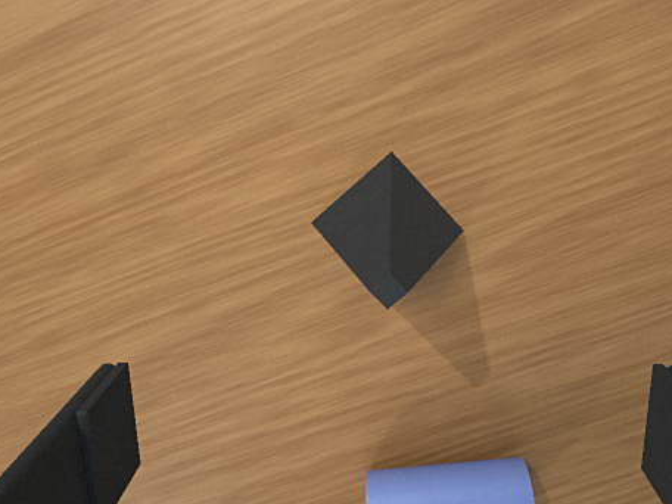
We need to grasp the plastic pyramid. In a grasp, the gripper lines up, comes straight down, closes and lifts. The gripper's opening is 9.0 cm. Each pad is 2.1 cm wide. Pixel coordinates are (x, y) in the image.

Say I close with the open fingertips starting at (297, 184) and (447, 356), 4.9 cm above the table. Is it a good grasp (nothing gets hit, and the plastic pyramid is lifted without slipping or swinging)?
Yes.
